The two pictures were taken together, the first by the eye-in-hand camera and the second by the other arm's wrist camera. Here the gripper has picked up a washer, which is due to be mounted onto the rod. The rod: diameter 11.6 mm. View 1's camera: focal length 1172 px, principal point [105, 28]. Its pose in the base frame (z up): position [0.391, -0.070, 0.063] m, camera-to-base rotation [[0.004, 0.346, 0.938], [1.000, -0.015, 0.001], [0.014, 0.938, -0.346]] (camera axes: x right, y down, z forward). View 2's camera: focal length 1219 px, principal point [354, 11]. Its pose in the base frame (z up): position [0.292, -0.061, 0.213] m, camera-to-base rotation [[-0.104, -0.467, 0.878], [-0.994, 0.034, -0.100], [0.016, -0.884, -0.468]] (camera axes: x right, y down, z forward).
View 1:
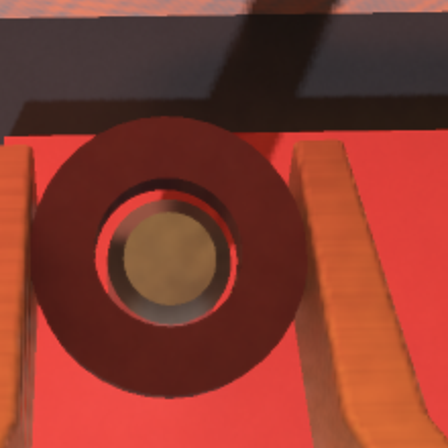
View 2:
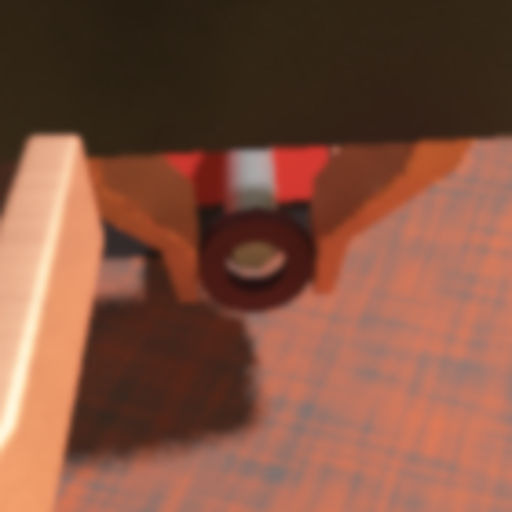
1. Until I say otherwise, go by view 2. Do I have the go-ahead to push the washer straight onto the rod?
Yes. It's lined up and straight, so slide it straight on.
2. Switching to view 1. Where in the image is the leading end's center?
[166, 259]
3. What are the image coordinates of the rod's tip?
[169, 258]
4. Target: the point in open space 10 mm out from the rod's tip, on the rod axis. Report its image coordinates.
[175, 238]
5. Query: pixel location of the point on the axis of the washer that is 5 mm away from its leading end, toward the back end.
[168, 250]
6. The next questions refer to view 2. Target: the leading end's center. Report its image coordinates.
[255, 252]
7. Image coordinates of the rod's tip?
[253, 252]
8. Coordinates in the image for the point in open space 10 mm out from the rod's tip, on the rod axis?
[254, 284]
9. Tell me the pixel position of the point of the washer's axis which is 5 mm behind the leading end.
[255, 268]
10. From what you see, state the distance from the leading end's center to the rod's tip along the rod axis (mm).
0.2 mm
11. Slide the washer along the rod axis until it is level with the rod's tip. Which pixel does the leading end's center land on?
[255, 252]
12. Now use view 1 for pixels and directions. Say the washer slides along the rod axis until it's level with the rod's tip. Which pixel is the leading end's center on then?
[165, 260]
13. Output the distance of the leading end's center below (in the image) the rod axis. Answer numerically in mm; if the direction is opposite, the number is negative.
0.2
